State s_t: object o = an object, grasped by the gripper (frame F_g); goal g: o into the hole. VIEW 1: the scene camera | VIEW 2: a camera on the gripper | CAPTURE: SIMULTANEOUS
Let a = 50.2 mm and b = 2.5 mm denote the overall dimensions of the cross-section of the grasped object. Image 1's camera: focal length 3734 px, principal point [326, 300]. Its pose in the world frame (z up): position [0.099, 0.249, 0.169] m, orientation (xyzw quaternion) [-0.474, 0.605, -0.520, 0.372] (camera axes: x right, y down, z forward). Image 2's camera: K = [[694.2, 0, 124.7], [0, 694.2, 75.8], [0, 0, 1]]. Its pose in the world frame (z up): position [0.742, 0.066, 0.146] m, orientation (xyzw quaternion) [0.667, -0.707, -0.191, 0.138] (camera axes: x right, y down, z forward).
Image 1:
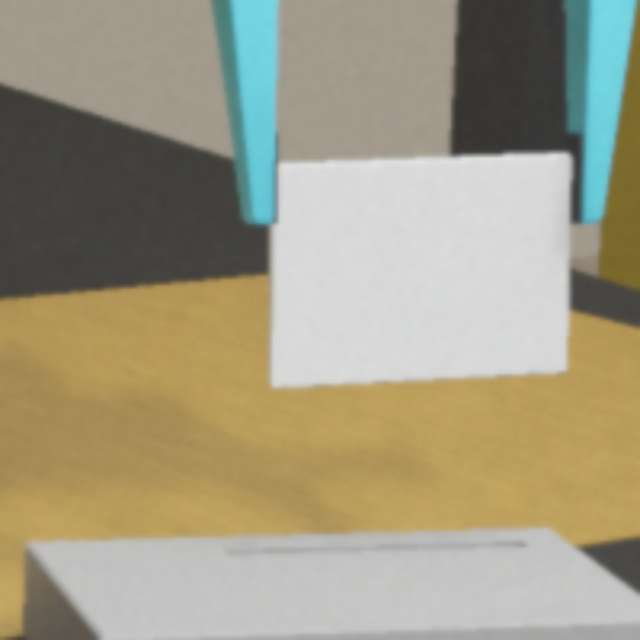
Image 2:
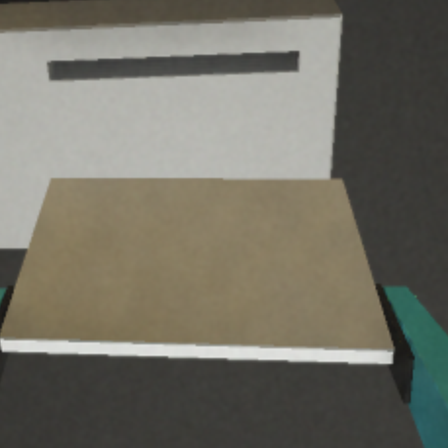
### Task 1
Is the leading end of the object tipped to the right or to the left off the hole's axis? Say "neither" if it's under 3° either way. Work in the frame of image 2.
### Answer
neither
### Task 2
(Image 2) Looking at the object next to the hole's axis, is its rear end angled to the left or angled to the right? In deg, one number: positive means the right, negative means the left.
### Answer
-2
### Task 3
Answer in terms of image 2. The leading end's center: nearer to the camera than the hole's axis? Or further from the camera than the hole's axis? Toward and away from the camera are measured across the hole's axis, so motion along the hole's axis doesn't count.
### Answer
further
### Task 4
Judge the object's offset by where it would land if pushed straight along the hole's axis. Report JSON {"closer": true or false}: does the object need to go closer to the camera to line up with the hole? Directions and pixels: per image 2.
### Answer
{"closer": true}
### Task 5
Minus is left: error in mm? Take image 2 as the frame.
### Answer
3.5 mm
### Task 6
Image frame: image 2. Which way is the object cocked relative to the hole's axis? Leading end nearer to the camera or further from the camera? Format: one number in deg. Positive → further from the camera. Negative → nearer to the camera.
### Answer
0
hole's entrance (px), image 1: [376, 546]
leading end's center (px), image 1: [418, 378]
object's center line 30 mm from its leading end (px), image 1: [421, 198]
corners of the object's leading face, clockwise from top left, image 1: [268, 384], [561, 369], [566, 372], [272, 388]
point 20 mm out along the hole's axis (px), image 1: [381, 430]
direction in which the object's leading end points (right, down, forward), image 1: [-0.01, 0.98, 0.19]
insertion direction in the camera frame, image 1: [-0.04, 0.98, 0.18]
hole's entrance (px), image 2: [171, 66]
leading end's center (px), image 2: [193, 183]
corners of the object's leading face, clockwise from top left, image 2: [51, 177], [342, 178], [340, 190], [52, 188]
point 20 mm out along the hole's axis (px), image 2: [171, 114]
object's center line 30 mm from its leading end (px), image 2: [190, 314]
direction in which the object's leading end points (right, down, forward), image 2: [0.10, -0.46, 0.88]
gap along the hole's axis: 30.4 mm
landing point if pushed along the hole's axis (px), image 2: [189, 99]
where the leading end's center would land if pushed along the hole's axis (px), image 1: [409, 558]
